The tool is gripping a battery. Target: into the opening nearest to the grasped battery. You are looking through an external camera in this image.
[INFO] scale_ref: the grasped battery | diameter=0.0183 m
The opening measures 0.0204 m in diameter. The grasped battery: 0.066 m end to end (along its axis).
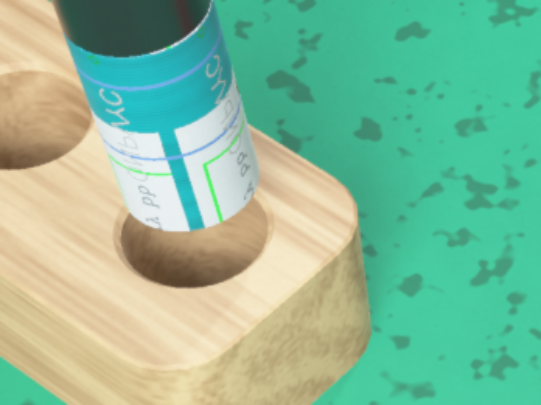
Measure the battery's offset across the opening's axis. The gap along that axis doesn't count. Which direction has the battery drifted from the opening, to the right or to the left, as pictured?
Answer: It has drifted to the right.

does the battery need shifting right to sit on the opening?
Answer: no

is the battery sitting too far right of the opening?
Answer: yes

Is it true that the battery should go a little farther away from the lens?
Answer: Yes

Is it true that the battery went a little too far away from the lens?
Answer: No

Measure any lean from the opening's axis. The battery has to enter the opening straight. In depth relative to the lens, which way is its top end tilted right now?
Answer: Away from the lens

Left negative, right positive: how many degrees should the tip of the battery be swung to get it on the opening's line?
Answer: -4°

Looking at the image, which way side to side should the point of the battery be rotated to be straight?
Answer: Left
